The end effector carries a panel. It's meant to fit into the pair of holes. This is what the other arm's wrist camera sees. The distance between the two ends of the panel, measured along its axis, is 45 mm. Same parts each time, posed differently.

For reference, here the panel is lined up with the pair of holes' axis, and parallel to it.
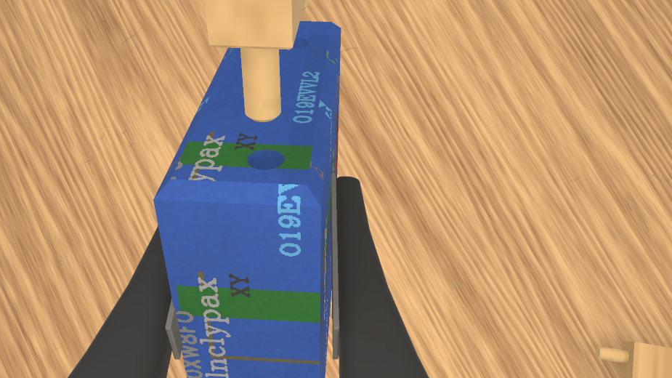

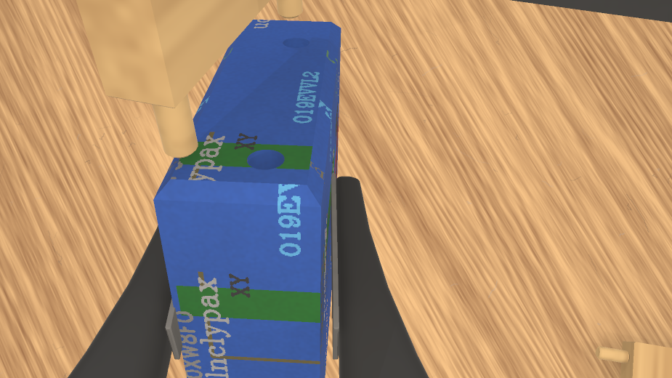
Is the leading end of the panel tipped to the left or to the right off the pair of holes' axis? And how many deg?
right, 3°

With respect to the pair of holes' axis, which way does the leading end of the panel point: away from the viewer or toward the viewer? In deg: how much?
away, 7°

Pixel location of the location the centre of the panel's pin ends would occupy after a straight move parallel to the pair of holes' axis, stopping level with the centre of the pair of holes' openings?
(245, 89)

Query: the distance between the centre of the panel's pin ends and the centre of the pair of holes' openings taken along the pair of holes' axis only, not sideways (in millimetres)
3.1 mm

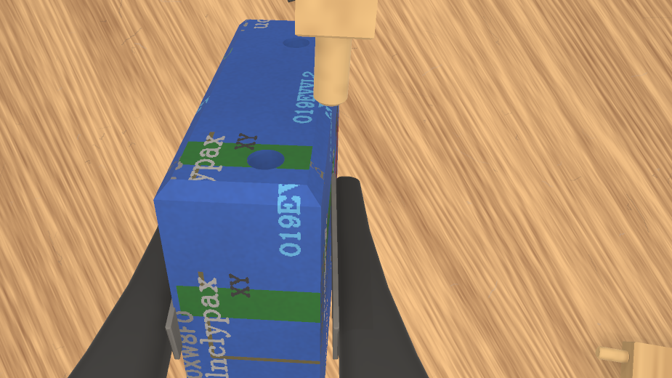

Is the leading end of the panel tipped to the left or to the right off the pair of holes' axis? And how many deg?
left, 2°

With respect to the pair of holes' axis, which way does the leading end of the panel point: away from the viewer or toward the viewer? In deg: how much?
away, 2°

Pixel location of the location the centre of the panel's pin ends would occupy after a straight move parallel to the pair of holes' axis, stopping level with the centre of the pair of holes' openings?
(331, 77)

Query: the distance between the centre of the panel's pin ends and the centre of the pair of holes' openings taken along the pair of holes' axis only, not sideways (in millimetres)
7.2 mm

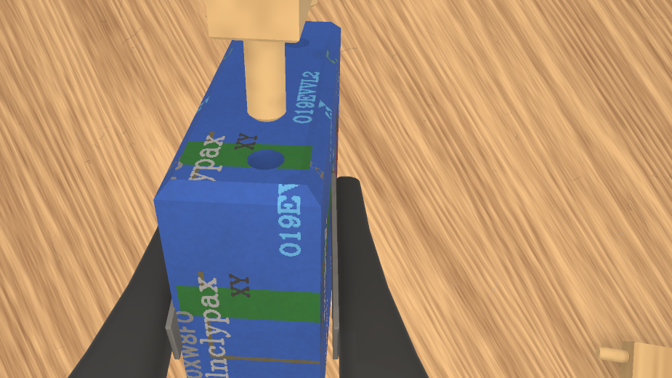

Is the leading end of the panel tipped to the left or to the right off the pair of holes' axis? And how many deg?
0°

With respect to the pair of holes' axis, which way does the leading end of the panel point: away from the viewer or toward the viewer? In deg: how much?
toward, 1°

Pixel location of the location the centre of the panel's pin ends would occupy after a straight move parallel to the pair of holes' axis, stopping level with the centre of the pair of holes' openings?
(290, 104)

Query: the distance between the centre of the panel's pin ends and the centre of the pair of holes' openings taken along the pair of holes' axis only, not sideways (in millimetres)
9.0 mm

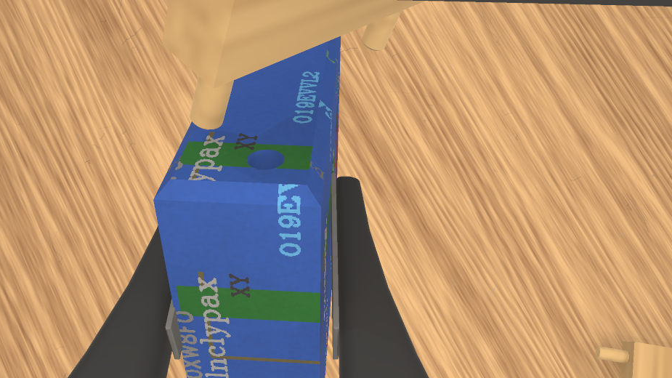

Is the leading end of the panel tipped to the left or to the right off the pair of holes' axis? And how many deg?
left, 17°

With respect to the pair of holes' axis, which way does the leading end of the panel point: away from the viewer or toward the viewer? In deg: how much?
away, 12°

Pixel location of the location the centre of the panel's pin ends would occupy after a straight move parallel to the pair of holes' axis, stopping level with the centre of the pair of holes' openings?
(300, 87)

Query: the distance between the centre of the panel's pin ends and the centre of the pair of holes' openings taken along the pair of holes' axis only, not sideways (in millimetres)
1.6 mm

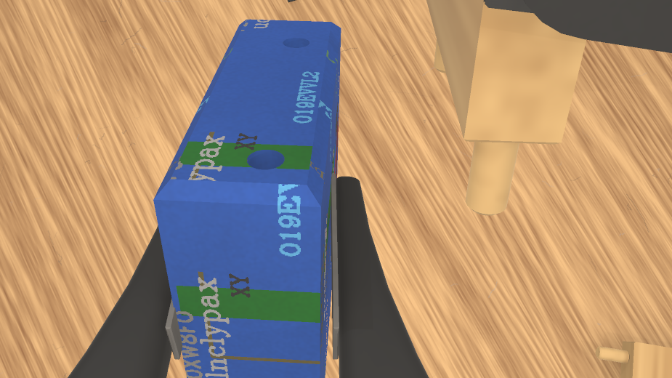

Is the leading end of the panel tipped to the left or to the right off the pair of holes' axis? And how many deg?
0°

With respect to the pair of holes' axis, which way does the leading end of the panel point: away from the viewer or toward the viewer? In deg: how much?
toward, 2°

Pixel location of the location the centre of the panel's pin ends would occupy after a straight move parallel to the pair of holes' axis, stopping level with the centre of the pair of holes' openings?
(460, 134)

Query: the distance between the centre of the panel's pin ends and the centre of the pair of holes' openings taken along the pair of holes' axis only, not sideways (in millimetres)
1.6 mm

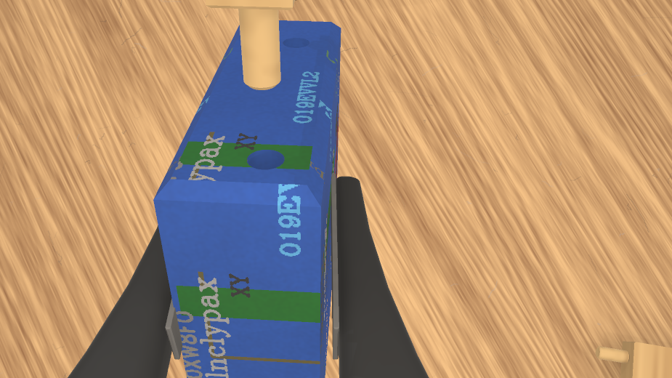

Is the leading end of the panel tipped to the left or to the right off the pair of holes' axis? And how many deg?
0°

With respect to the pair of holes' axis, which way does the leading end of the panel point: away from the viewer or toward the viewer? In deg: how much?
0°

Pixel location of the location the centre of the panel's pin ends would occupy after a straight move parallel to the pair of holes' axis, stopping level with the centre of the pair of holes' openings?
(284, 90)

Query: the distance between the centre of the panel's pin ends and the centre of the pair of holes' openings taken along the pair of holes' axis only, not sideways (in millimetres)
11.1 mm
